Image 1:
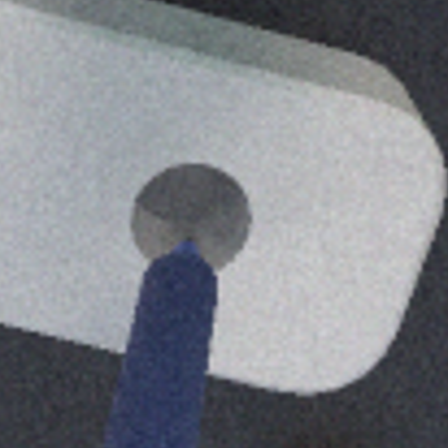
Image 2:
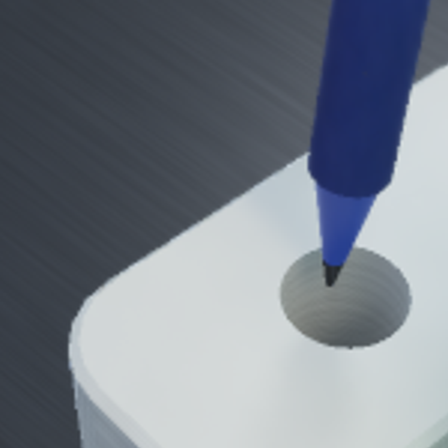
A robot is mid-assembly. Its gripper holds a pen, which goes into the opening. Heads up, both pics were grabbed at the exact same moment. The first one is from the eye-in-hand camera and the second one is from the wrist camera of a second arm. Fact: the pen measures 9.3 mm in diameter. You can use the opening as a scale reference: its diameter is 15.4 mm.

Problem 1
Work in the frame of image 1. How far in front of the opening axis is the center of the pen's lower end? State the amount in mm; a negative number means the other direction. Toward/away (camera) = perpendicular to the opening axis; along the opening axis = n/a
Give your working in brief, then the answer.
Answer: Image 1: leading end at (188, 239), opening at (190, 221)
Image 2: leading end at (329, 284), opening at (345, 295)
Let g be the gap along the axis, d the offset away from image 1's camera, and s the offset to the right in image 1
s ≈ -0.7 mm
In image 1 it looks 2.2 mm out along the axis: 0.34 g + 0.94 d = 2.2
In image 2 it looks 1.1 mm out along the axis: 0.64 g + 0.2 d - 0.74 s = 1.1
Solving: g = 0.2 mm, d = 2.3 mm
Answer: -2.3
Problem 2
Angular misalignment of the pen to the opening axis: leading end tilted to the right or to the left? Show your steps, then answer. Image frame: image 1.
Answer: Leading end at (188, 239)
50 mm back along its center line: (158, 400)
If it were straight, that would be at (215, 401)
The difference has a component of 56.1 px to the left
At about 9.56 px/mm, that's 56.1 / 9.56 = 5.9 mm
Its tail end leans asin(5.9 / 50) = 7° that way, so its leading end points to the right
Answer: right
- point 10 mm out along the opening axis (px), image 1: (195, 248)
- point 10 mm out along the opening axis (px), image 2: (352, 237)
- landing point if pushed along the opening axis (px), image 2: (329, 285)
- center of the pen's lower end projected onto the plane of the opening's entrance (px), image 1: (188, 238)
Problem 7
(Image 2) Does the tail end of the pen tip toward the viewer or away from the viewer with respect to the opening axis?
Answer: away
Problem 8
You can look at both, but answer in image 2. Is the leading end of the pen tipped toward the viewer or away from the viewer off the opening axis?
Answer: toward
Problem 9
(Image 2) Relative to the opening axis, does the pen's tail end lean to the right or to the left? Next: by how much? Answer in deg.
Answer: right, 3 degrees
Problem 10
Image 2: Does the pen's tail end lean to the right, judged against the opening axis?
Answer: yes
